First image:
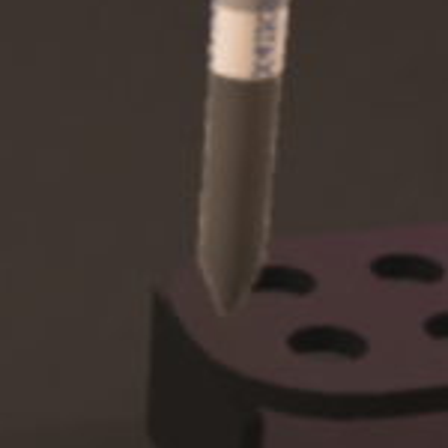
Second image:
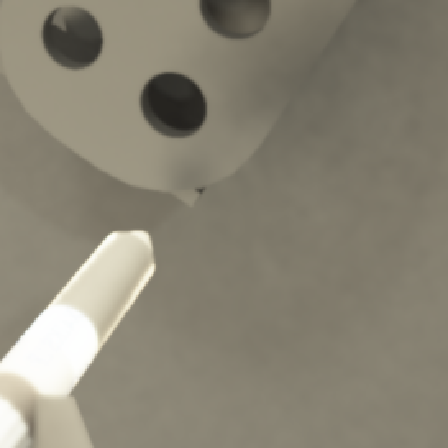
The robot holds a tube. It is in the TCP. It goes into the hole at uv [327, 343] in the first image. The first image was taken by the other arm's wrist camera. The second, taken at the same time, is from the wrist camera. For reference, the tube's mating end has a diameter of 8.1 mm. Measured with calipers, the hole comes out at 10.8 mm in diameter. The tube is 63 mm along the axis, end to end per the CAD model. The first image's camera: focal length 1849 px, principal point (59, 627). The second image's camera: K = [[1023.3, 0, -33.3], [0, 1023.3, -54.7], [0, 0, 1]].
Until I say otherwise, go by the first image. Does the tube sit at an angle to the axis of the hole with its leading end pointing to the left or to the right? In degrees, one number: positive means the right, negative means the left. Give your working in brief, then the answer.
Leading end at (227, 314)
30 mm back along its center line: (245, 76)
If it were straight, that would be at (245, 76)
The difference has a component of 0.0 px to the left
At about 8.73 px/mm, that's 0.0 / 8.73 = 0.0 mm
Its tail end leans asin(0.0 / 30) = 0° that way
Answer: 0
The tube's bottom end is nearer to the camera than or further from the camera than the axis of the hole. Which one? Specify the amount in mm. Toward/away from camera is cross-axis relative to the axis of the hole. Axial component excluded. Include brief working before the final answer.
The first image: leading end at (227, 314), hole at (327, 343)
The second image: leading end at (143, 238), hole at (173, 105)
Let g be the gap along the axis, d the offset away from the first image's camera, and s the offset to the right in the first image
s ≈ -13.1 mm
In the first image it looks 2.5 mm out along the axis: 0.89 g + 0.45 d + 0.01 s = 2.5
In the second image it looks 10.7 mm across the axis (right is positive): -0.98 d + 0.18 s = 10.7
Solving: g = 9.7 mm, d = -13.3 mm
Answer: Nearer, 13.3 mm
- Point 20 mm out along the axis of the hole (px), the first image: (343, 200)
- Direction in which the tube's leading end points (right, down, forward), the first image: [-0.01, 0.81, 0.58]
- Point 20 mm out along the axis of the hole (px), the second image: (132, 146)
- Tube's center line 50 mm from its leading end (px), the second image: (1, 420)
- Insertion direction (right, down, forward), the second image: [0.46, -0.16, 0.87]
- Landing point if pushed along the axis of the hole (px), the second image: (162, 213)
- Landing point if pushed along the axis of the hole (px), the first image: (222, 383)
